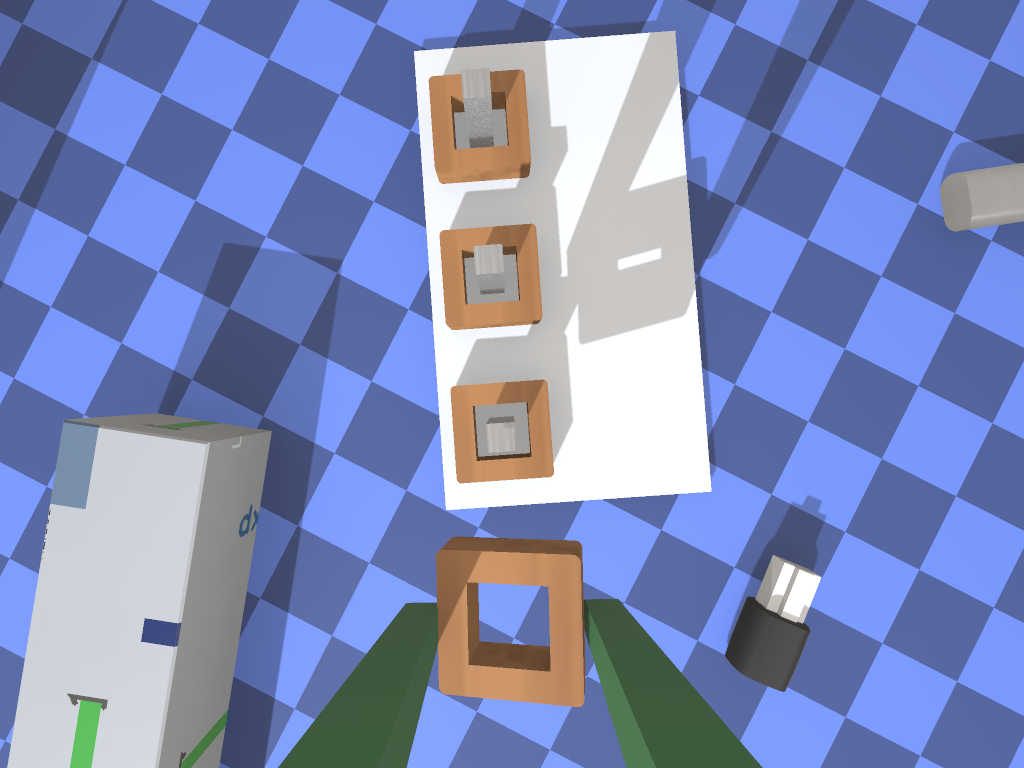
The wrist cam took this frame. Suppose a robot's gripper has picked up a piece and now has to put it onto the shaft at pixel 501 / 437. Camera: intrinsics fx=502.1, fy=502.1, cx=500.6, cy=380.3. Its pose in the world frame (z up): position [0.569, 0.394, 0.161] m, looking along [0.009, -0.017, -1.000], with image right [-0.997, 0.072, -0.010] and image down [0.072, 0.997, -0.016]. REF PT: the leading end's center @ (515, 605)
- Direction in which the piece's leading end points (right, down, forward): [0.19, 0.01, 0.98]
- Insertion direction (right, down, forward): [0.01, 0.02, 1.00]
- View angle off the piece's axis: 25°
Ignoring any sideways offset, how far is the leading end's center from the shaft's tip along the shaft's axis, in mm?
Hard to tell from nearly end-on: probably 14 to 28 mm. A side view would help.
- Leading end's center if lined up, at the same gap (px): (500, 447)
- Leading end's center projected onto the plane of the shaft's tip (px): (514, 568)
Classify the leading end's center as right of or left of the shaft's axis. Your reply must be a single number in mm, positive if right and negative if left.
3.2
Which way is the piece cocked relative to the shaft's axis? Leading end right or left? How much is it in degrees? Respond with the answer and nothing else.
Right, 10°
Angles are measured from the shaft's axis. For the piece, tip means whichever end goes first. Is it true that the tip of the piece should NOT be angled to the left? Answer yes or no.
no
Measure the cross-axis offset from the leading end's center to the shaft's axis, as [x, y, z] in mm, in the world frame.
[0.8, -33.7, 0.0]
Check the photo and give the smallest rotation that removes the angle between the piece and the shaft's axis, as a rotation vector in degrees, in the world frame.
[0, -10, 0]
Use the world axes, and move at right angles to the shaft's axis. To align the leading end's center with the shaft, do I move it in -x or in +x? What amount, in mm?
+x, 0.8 mm
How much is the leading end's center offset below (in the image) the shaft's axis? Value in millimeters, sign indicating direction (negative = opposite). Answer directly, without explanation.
33.5
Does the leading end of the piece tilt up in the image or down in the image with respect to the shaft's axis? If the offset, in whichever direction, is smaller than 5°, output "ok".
ok
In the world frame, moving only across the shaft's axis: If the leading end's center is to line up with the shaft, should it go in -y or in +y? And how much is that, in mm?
-y, 33.7 mm
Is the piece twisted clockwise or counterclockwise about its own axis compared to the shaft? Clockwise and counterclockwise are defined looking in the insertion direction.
Clockwise
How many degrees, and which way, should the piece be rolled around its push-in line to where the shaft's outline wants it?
3° counterclockwise.
